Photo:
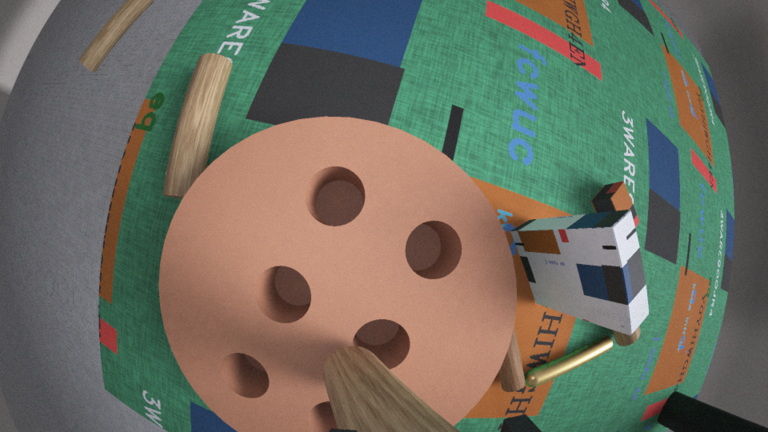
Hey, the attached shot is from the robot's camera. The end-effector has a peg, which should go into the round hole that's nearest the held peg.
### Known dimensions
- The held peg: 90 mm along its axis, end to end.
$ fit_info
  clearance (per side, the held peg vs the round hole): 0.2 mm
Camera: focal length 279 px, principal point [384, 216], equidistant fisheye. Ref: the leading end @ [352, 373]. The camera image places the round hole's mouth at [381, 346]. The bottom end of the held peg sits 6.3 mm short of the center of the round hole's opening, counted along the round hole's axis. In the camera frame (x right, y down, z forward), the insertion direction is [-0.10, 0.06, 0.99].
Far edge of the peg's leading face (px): [355, 398]
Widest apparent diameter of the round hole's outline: 58 px
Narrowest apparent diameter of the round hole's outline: 51 px
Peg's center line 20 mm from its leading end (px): [363, 391]
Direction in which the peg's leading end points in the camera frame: [-0.30, 0.20, 0.93]
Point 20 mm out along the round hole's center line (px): [386, 366]
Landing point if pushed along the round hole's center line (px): [352, 366]
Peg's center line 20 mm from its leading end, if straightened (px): [351, 398]
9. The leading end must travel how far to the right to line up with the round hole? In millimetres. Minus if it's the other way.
+13.6
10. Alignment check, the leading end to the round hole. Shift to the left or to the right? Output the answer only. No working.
Right
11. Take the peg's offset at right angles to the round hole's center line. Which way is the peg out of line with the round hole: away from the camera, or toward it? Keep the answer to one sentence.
It is out of line away from the camera.
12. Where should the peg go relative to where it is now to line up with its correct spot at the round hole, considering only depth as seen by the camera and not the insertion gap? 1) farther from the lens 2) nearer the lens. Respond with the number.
2
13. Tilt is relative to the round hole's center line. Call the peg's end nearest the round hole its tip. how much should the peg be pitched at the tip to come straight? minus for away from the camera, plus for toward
+7°
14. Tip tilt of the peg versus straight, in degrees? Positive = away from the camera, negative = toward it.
+7°
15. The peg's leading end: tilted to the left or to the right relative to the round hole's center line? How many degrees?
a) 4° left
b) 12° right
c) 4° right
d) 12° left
d
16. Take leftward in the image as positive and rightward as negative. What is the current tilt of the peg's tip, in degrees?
12°
